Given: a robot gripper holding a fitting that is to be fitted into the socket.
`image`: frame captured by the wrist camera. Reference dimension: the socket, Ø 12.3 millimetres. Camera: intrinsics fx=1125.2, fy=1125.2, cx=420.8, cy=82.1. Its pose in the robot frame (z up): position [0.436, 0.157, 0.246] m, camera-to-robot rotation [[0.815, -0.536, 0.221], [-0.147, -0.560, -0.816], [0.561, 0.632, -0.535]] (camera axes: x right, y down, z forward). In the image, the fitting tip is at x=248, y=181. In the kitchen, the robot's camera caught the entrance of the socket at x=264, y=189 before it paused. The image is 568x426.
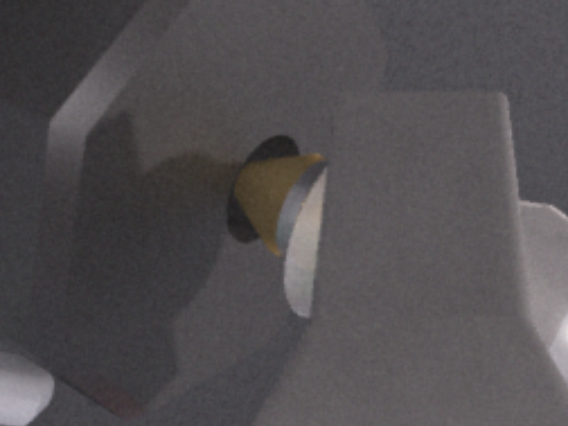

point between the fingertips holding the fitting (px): x=421, y=230
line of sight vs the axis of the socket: 59 degrees
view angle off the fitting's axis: 58 degrees
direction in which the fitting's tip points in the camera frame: [-0.84, -0.32, 0.44]
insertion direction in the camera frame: [-0.84, -0.32, 0.44]
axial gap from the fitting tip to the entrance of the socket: 0 mm
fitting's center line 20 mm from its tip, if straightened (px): x=411, y=256
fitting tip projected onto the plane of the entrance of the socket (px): x=246, y=180
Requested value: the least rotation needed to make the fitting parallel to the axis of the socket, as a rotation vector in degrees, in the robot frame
[0, 0, 0]
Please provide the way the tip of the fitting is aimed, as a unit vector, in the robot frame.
[-0.42, -0.06, -0.91]
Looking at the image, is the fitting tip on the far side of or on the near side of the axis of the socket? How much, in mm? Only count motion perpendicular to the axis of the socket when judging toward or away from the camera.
4 mm to the near side
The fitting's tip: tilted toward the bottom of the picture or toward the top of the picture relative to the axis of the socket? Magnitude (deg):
0 degrees
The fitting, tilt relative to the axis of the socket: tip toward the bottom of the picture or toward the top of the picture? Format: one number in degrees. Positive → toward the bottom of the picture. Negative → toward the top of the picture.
0
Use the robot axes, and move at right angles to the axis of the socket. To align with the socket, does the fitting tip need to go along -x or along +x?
+x
